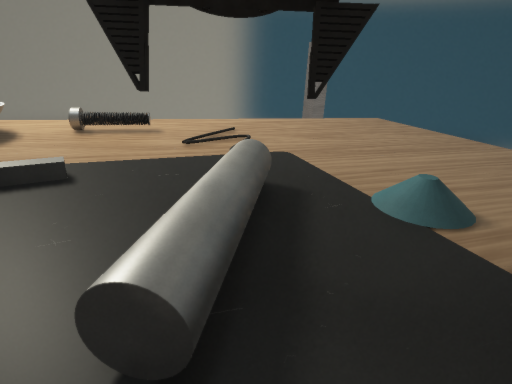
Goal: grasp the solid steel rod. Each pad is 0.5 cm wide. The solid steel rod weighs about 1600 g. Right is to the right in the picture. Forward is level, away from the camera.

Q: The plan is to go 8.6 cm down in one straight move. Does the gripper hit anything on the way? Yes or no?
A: Yes
